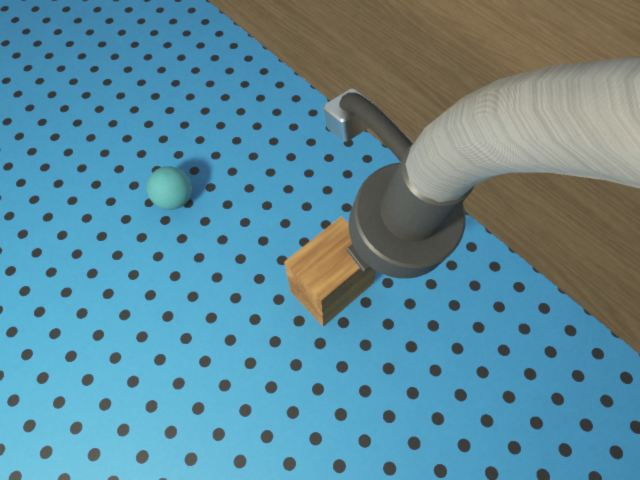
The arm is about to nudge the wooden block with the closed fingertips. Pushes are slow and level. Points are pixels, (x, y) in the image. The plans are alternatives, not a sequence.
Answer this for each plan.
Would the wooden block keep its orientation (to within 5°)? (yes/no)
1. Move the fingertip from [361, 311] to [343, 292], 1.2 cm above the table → yes
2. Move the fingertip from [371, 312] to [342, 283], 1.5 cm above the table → no
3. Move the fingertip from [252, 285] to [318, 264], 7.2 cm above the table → yes
